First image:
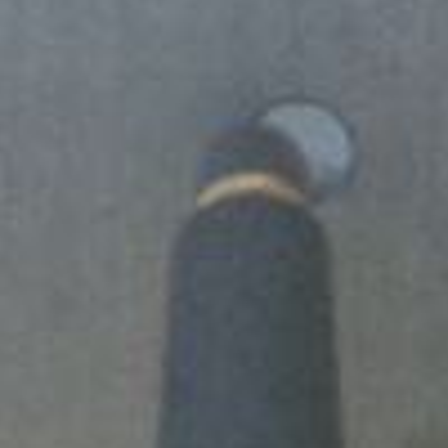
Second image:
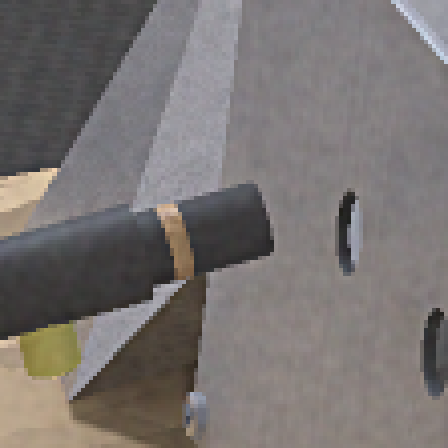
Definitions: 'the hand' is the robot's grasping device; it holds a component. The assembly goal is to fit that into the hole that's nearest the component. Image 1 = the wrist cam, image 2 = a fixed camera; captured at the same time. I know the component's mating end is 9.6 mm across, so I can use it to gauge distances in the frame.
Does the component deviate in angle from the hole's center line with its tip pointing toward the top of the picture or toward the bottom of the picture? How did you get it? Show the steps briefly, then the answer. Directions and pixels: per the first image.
Tip at [252, 169]
30 mm back along its center line: [250, 363]
If it were straight, that would be at [252, 239]
The difference has a component of 128.7 px toward the bottom of the picture
At about 14.27 px/mm, that's 128.7 / 14.27 = 9.0 mm
Its tail end leans asin(9.0 / 30) = 17° that way, so its tip points toward the top of the picture
Final answer: Up
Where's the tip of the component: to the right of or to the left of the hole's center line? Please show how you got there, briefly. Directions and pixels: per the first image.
Tip at [252, 169], hole at [298, 155]
Gap along the axis ≈ 9.9 mm
Pushed straight in, it lands at [251, 152]
Its miss has a component of 47.0 px to the left
Scale that way ≈ 10.77 px/mm
Offset = 47.0 / 10.77 = 4.4 mm
Final answer: Left
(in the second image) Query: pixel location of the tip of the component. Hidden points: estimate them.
[263, 217]
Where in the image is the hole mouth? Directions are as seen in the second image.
[348, 233]
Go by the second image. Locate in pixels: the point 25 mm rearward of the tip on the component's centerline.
[70, 270]
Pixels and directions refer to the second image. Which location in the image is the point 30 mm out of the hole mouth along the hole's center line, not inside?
[113, 228]
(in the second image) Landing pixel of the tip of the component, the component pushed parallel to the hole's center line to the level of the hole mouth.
[339, 219]
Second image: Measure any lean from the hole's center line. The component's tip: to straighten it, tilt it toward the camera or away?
Away, by 6°.
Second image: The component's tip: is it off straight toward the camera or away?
Toward, by 6°.
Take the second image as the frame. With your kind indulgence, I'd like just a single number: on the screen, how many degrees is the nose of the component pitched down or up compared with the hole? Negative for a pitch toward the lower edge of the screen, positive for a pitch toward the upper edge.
+16°
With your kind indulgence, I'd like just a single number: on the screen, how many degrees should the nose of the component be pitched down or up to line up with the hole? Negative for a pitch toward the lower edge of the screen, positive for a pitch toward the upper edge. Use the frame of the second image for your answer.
-16°
